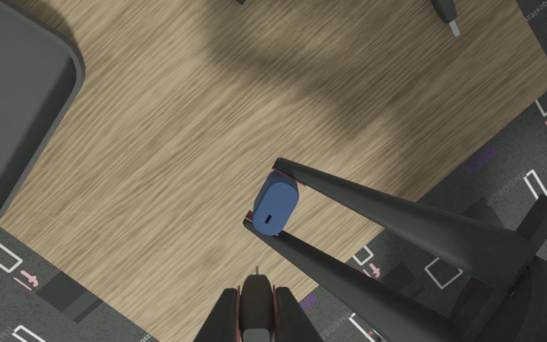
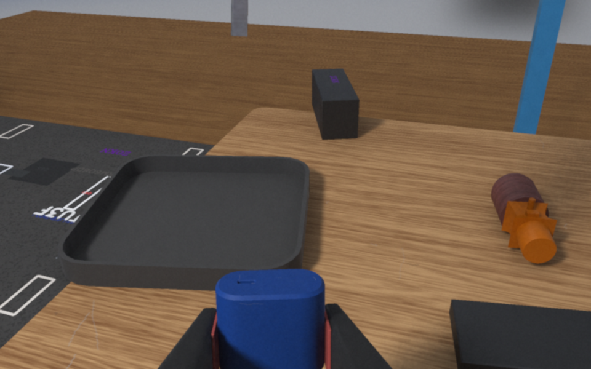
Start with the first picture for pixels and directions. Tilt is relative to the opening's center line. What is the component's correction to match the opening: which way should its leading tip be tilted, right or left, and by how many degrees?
Right, 2 degrees
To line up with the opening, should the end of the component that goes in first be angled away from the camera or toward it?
toward
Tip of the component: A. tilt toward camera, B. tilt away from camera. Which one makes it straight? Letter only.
A
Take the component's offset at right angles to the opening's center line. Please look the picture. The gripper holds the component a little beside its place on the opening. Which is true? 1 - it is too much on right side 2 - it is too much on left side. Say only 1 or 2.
2
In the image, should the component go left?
No
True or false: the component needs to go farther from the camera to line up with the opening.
True
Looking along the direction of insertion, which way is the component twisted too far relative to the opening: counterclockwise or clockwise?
counterclockwise
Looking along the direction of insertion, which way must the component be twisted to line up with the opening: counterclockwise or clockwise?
clockwise
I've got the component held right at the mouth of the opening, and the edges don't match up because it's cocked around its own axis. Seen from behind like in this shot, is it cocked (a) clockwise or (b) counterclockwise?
b
